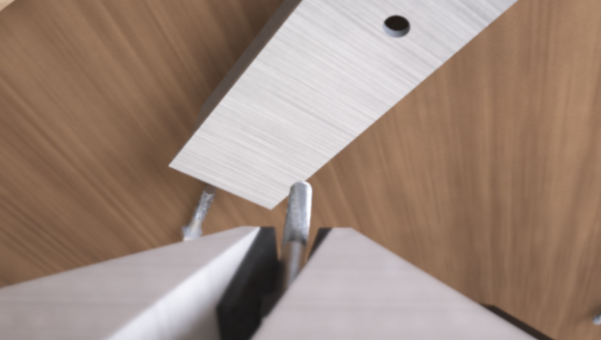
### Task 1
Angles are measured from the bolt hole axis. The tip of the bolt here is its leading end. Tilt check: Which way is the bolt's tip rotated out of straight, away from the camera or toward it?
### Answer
The tip is rotated 21° away from the camera.

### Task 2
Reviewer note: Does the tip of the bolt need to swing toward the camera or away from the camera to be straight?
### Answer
The tip needs to swing 21° toward the camera.

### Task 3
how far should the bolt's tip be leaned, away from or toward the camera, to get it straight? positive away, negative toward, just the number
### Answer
-21°

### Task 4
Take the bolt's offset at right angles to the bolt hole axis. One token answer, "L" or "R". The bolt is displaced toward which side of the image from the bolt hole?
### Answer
L

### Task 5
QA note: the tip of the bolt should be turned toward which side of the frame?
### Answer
Right

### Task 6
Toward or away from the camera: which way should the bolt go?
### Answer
Toward the camera

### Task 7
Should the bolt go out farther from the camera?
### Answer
No
